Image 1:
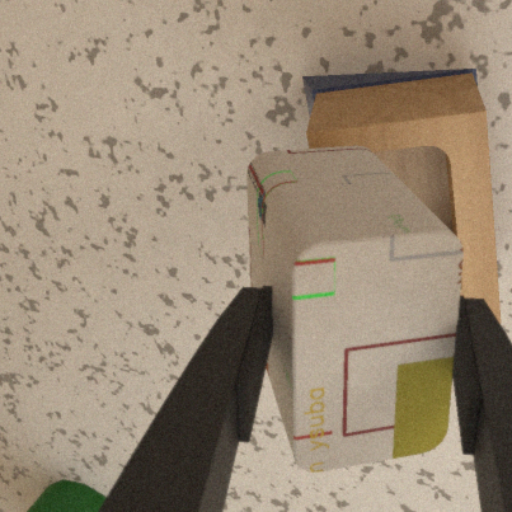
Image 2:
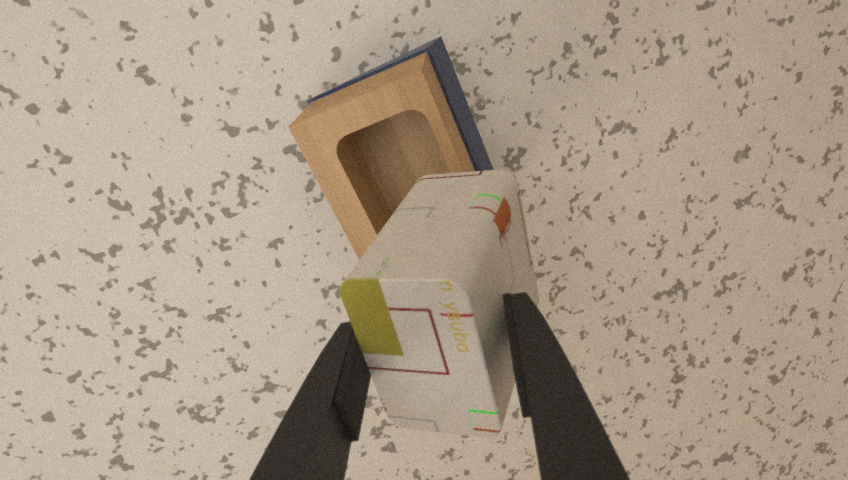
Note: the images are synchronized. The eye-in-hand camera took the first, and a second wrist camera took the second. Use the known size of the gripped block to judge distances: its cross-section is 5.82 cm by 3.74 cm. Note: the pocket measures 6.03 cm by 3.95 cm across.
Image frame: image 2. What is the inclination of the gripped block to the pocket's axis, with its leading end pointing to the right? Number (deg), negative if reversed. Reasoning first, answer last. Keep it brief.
Leading end at [478, 244]
50 mm back along its center line: [434, 337]
If it were straight, that would be at [485, 323]
The difference has a component of 49.0 px to the left
At about 3.46 px/mm, that's 49.0 / 3.46 = 14.2 mm
Its back end leans asin(14.2 / 50) = 16° that way, so its leading end points to the right
Final answer: 16
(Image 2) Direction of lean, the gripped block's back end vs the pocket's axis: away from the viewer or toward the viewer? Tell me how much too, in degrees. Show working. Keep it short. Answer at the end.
If it were straight, the gripped block would be seen about 27° from end-on
It's seen about 37° from end-on
Its back end leans 37 - 27 = 10° away from the viewer, so its leading end points toward the viewer
Final answer: Away, 10 deg
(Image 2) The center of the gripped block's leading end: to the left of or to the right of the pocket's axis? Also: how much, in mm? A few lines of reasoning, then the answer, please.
Leading end at [478, 244], pocket at [406, 190]
Gap along the axis ≈ 33.8 mm
Pushed straight in, it lands at [475, 207]
Its miss has a component of 70.3 px to the right
Scale that way ≈ 2.44 px/mm
Offset = 70.3 / 2.44 = 28.8 mm
Final answer: Right, 28.8 mm
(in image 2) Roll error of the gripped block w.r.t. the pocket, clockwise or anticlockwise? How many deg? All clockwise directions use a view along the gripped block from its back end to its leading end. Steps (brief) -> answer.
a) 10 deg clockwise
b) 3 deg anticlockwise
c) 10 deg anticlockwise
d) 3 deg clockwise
Across its leading end, its midline runs from [432, 245] to [528, 243]
Matched to the pocket, that would run from [434, 252] to [526, 235]
So it's rolled about 10° clockwise
Final answer: a
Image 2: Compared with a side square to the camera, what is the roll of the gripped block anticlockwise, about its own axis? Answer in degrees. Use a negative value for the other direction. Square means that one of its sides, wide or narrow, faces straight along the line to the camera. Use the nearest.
32
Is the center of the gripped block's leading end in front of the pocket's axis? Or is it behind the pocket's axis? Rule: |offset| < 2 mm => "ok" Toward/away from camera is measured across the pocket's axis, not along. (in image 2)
Behind
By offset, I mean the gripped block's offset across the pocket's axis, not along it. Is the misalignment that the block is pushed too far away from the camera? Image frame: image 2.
Yes
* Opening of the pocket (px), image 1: [398, 232]
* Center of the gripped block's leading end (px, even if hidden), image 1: [312, 243]
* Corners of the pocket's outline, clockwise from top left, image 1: [326, 157], [448, 143], [463, 300], [353, 311]
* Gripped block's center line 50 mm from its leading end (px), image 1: [362, 332]
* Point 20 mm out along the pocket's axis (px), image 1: [399, 262]
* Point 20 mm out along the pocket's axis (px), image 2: [402, 209]
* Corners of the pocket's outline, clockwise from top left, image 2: [329, 141], [421, 103], [477, 235], [392, 265]
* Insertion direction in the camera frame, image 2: [0.05, -0.44, 0.89]
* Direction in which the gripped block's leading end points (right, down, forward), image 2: [0.33, -0.54, 0.77]
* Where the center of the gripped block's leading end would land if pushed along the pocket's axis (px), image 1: [321, 193]
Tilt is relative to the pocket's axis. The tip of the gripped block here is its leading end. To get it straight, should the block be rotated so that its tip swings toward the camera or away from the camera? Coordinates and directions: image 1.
Toward the camera
